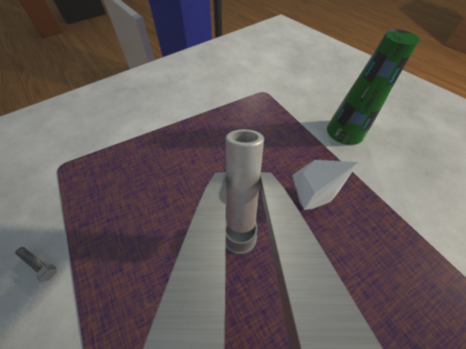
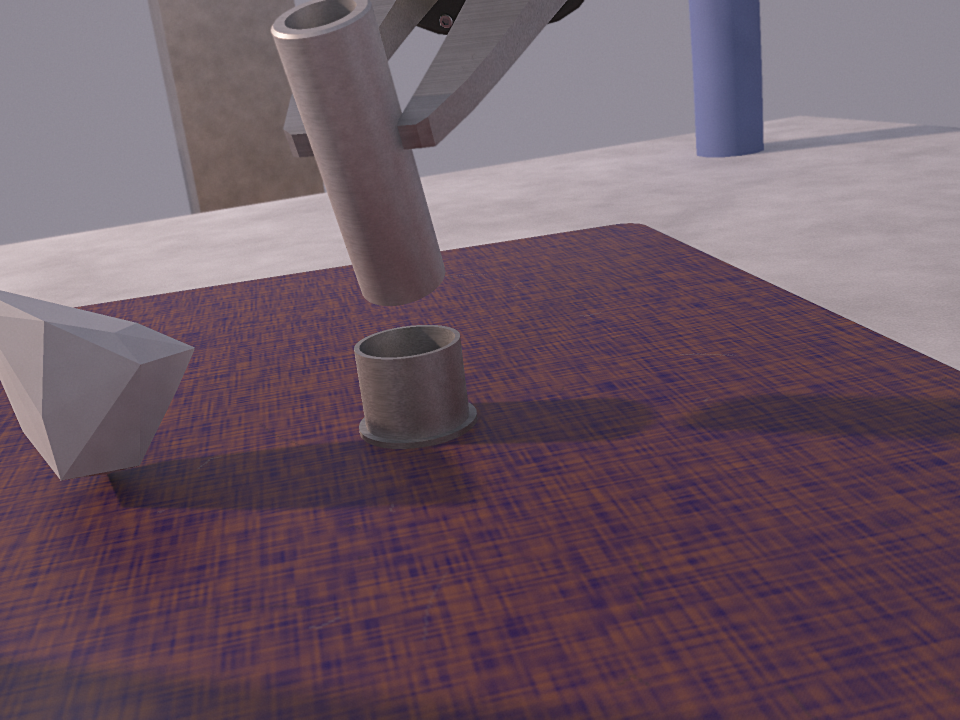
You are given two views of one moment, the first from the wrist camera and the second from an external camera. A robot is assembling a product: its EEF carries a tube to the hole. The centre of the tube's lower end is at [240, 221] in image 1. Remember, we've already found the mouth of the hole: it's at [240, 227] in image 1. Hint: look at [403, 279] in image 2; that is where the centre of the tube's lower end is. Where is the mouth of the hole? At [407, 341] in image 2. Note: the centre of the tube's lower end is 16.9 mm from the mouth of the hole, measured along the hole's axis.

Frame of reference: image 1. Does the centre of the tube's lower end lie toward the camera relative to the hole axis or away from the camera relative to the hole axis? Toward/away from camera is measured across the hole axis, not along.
Toward

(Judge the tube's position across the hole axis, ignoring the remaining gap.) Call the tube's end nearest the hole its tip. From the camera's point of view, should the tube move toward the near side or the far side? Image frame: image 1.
Toward the far side.

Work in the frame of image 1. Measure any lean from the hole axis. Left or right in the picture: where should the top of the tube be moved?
Right

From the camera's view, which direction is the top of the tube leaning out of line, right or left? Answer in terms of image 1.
Left

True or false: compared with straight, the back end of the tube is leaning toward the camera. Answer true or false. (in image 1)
false

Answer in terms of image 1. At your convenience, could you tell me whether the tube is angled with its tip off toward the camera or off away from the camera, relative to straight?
Toward
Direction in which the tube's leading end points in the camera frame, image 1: [0.01, 0.82, 0.58]
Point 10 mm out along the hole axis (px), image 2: [402, 306]
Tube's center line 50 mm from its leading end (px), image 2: [350, 109]
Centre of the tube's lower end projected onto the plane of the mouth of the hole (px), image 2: [411, 339]
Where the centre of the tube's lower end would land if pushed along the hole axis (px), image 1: [239, 229]
